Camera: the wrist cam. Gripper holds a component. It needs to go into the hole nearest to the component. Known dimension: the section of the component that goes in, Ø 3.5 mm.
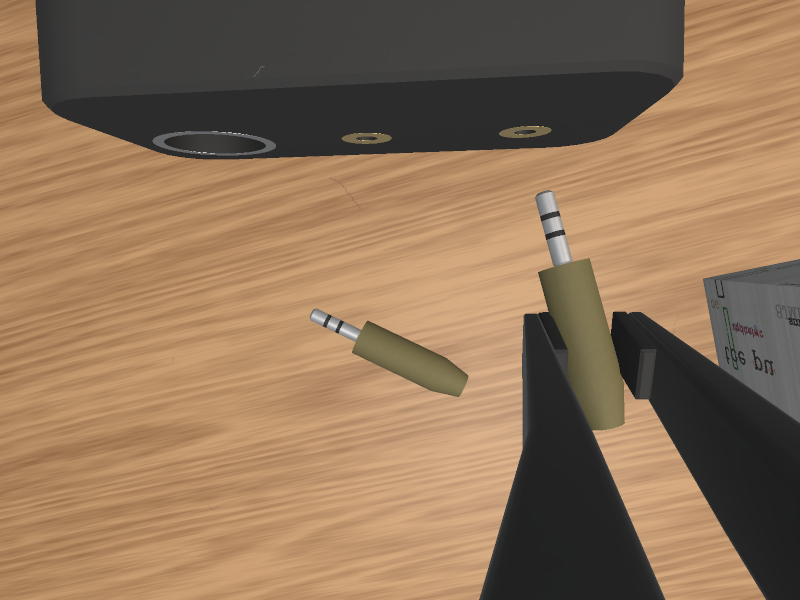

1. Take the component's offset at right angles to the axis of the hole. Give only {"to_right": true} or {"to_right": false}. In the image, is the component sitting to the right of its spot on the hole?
{"to_right": true}
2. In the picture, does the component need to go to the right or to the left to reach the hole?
It needs to go to the left.
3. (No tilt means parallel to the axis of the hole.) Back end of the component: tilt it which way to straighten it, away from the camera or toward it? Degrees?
Away from the camera, 5°
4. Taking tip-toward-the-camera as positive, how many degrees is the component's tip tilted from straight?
-5 degrees
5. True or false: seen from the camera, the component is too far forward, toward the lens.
False
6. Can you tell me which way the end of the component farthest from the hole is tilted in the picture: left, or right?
Right
